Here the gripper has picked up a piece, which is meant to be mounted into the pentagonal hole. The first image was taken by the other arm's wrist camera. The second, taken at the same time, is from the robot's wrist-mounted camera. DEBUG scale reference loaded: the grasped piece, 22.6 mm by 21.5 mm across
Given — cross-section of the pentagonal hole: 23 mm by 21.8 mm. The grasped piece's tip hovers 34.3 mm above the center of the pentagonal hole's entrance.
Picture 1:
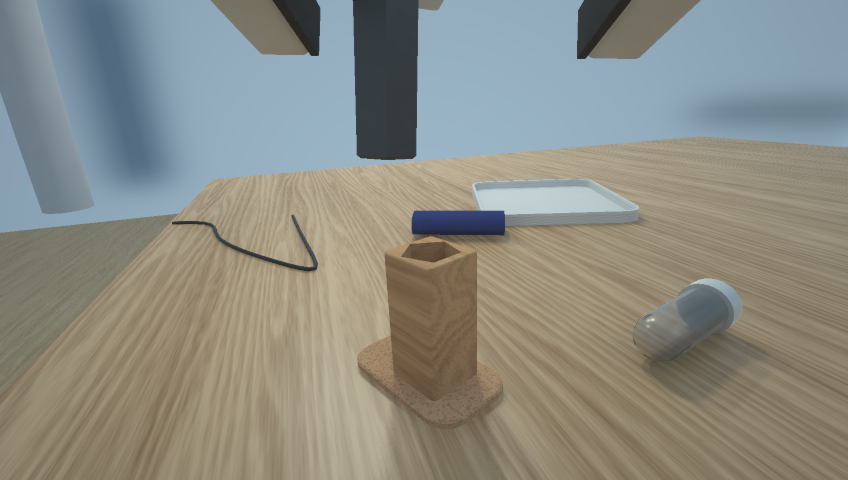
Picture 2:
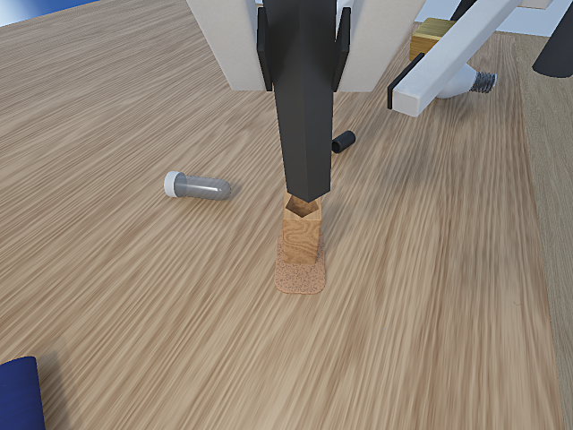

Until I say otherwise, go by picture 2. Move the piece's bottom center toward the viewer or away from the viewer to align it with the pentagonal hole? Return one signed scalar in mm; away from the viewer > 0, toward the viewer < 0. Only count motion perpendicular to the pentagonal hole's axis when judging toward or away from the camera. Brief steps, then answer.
Picture 2: bottom at (308, 188), pentagonal hole at (302, 204)
Picture 1: bottom at (386, 157), pentagonal hole at (430, 251)
Let g be the gap along the axis, d the offset away from picture 2's camera, and s the offset to the right in picture 2
s ≈ 3.3 mm
In picture 2 it looks 8.6 mm out along the axis: 0.68 g + 0.73 d - 0.01 s = 8.6
In picture 1 it looks 36.9 mm out along the axis: 0.94 g - 0.27 d - 0.22 s = 36.9
Solving: g = 34.3 mm, d = -20.1 mm
Final answer: 20.1
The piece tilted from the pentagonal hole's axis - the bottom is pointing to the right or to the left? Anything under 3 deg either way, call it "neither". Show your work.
Bottom at (308, 188)
50 mm back along its center line: (304, 98)
If it were straight, that would be at (314, 97)
The difference has a component of 10.5 px to the left
At about 2.5 px/mm, that's 10.5 / 2.5 = 4.2 mm
Its top leans asin(4.2 / 50) = 5° that way, so its bottom points to the right
Final answer: Right
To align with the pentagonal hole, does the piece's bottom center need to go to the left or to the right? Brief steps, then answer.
Bottom at (308, 188), pentagonal hole at (302, 204)
Gap along the axis ≈ 34.3 mm
Pushed straight in, it lands at (305, 228)
Its miss has a component of 5.0 px to the right
Scale that way ≈ 1.53 px/mm
Offset = 5.0 / 1.53 = 3.3 mm
Final answer: Left
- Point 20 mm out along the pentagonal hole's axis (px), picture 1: (428, 200)
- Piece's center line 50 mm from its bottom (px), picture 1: (385, 15)
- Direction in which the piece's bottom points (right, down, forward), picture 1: [-0.02, 0.96, 0.27]
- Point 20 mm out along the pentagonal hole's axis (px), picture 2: (303, 182)
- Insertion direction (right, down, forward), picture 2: [0.01, 0.65, 0.76]
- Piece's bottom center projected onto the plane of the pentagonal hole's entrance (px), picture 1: (392, 240)
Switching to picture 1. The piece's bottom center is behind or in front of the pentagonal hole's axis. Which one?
Behind
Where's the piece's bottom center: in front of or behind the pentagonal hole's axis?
Behind
